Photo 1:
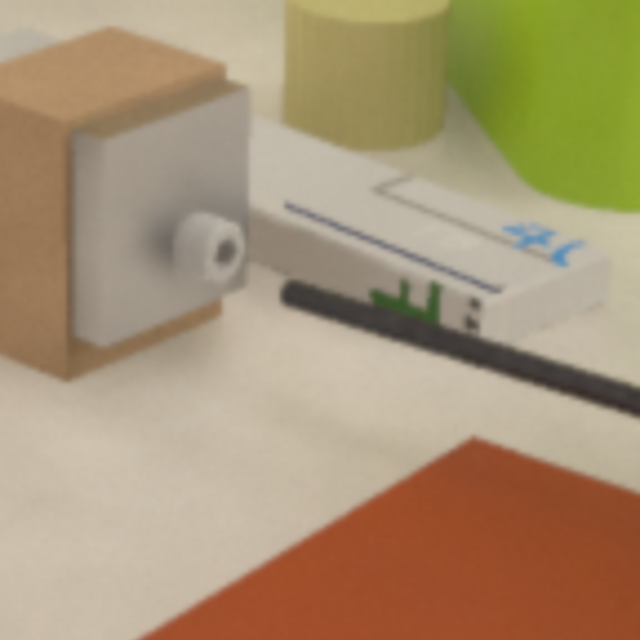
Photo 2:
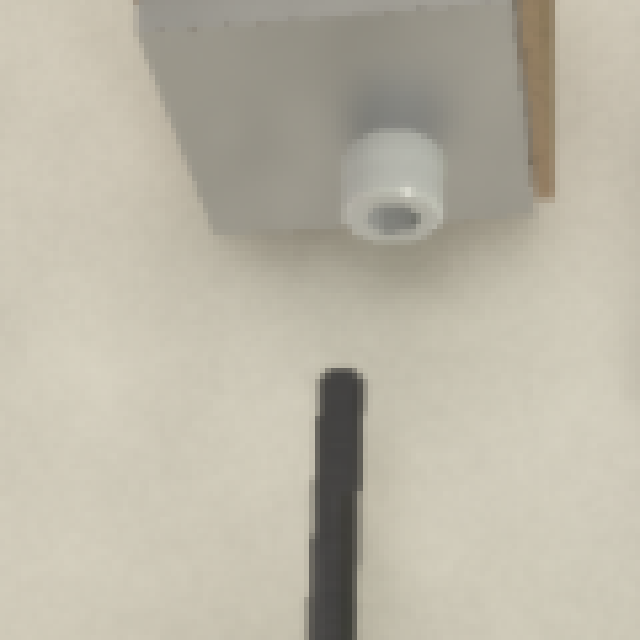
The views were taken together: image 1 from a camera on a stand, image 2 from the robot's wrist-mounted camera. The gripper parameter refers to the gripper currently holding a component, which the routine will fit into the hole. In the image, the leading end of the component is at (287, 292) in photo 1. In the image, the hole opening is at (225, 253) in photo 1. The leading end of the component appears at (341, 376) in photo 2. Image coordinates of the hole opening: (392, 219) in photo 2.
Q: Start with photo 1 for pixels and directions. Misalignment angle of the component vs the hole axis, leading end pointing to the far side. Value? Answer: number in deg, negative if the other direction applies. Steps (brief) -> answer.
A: If it were straight, the component would be seen about 54° from end-on
It's seen about 52° from end-on
Its back end leans 54 - 52 = 2° to the near side, so its leading end points to the far side
=> 2

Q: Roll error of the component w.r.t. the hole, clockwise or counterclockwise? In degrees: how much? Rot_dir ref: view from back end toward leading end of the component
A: Can't tell exactly from this view: probably between 38 degrees clockwise and 2 degrees clockwise. I'd look again from closer, or from another side.

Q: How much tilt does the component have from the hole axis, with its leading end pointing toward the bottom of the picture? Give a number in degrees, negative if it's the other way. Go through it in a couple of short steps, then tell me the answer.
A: Leading end at (287, 292)
30 mm back along its center line: (494, 357)
If it were straight, that would be at (492, 370)
The difference has a component of 12.7 px toward the top of the picture
At about 9.16 px/mm, that's 12.7 / 9.16 = 1.4 mm
Its back end leans asin(1.4 / 30) = 3° that way, so its leading end points toward the bottom of the picture
=> 3

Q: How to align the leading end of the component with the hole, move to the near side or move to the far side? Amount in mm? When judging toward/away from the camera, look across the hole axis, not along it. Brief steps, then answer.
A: Photo 1: leading end at (287, 292), hole at (225, 253)
Photo 2: leading end at (341, 376), hole at (392, 219)
Let g be the gap along the axis, d the offset away from photo 1's camera, and s the offset downward in photo 1
s ≈ 1.7 mm
In photo 1 it looks 8.1 mm out along the axis: 0.79 g + 0.61 d = 8.1
In photo 2 it looks -3.3 mm across the axis (right is positive): 0.93 d - 0.36 s = -3.3
Solving: g = 12.5 mm, d = -2.9 mm
=> 2.9 mm to the far side
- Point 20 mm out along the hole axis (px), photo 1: (356, 302)
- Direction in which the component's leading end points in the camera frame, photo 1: [-0.78, -0.32, 0.53]
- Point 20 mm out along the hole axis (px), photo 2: (386, 472)
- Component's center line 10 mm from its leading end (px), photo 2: (336, 503)
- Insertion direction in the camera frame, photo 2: [0.04, -0.95, 0.30]
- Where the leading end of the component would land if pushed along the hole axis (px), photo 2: (346, 222)
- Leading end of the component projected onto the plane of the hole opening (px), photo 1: (206, 262)
